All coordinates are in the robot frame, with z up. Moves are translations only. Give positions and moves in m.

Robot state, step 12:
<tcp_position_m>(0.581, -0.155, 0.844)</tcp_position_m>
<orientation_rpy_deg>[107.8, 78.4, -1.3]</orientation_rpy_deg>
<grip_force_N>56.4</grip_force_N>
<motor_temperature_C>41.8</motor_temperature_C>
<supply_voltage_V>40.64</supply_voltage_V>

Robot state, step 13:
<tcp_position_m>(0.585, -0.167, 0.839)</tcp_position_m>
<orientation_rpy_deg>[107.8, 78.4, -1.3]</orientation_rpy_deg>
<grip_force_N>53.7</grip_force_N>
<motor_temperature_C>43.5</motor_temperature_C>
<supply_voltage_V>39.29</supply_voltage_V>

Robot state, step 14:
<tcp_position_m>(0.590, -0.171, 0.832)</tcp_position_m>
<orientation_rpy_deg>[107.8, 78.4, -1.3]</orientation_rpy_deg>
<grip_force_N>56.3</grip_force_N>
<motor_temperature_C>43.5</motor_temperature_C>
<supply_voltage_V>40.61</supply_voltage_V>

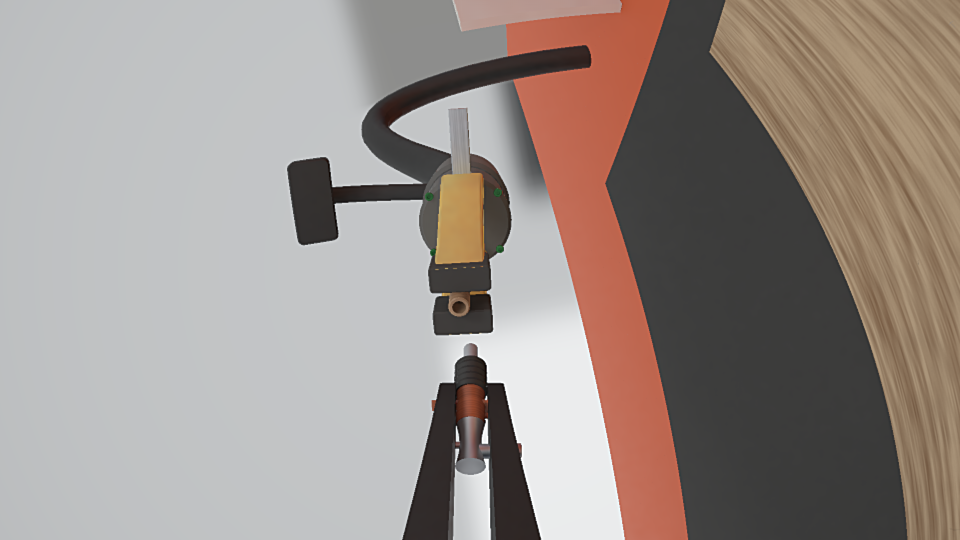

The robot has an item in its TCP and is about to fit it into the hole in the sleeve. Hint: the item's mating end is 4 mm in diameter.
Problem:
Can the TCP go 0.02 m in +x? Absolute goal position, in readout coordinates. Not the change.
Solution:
(0.610, -0.171, 0.832)
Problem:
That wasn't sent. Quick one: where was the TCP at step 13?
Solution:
(0.585, -0.167, 0.839)
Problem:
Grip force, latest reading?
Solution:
56.3 N
